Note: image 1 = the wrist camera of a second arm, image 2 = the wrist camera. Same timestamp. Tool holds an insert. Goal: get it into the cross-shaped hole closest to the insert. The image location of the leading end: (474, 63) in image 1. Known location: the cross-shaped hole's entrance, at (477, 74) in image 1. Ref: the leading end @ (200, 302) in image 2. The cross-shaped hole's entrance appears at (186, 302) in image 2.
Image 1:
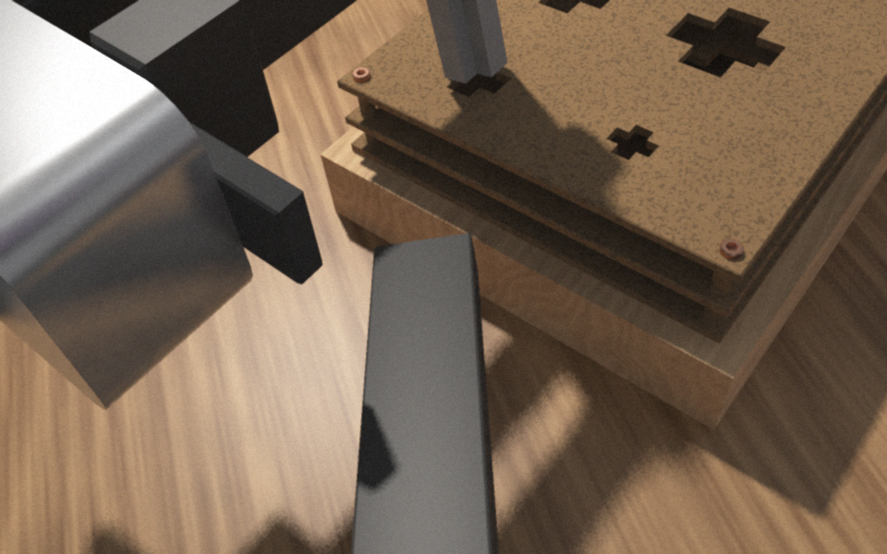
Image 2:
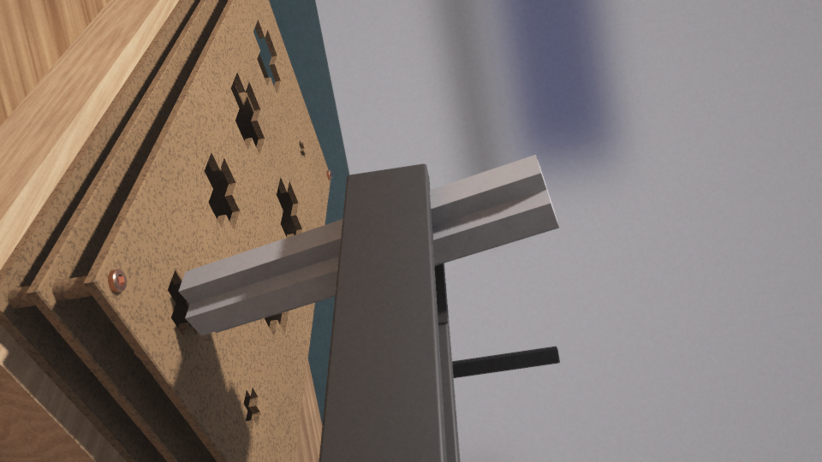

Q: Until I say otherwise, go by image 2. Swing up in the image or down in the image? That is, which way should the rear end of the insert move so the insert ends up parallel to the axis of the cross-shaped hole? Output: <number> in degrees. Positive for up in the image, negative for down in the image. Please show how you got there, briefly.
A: Leading end at (200, 302)
50 mm back along its center line: (358, 252)
If it were straight, that would be at (368, 275)
The difference has a component of 23.8 px up in the image
At about 3.62 px/mm, that's 23.8 / 3.62 = 6.6 mm
Its rear end leans asin(6.6 / 50) = 8° that way, so its leading end points down in the image
So: -8
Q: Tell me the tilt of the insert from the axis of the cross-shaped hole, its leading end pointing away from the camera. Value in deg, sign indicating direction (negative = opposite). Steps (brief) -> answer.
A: If it were straight, the insert would be seen about 65° from end-on
It's seen about 58° from end-on
Its rear end leans 65 - 58 = 7° towards the camera, so its leading end points away from the camera
So: 7
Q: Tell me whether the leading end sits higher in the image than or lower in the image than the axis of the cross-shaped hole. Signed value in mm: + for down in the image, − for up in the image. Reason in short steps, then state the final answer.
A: Leading end at (200, 302), cross-shaped hole at (186, 302)
Gap along the axis ≈ 4.7 mm
Pushed straight in, it lands at (185, 305)
Its miss has a component of 2.6 px down in the image
Scale that way ≈ 3.45 px/mm
Offset = 2.6 / 3.45 = 0.8 mm
So: 0.8
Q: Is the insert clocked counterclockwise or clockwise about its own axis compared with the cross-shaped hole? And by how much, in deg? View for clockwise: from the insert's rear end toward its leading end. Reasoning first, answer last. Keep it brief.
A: Across its leading end, its midline runs from (181, 281) to (218, 322)
Matched to the cross-shaped hole, that would run from (181, 281) to (218, 322)
So it's rolled about 0°
So: 0°
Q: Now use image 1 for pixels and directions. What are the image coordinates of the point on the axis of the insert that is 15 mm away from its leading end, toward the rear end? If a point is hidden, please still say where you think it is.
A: (465, 18)
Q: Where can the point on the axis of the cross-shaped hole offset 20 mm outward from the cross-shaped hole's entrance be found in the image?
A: (473, 17)
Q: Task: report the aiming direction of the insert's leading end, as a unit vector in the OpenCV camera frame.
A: [0.21, 0.69, 0.69]
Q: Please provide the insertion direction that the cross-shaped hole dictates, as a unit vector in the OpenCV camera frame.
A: [0.08, 0.62, 0.78]
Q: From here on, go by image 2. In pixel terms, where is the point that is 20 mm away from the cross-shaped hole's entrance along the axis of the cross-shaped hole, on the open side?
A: (251, 291)
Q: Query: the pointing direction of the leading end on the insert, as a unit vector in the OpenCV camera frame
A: [-0.93, 0.30, 0.22]
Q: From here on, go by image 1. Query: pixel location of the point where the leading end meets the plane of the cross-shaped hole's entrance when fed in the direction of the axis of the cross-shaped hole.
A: (475, 76)
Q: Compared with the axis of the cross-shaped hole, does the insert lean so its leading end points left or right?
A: right
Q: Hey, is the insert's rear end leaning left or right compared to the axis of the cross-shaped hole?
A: left
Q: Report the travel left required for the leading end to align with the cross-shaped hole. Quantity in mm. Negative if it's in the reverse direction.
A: -0.5
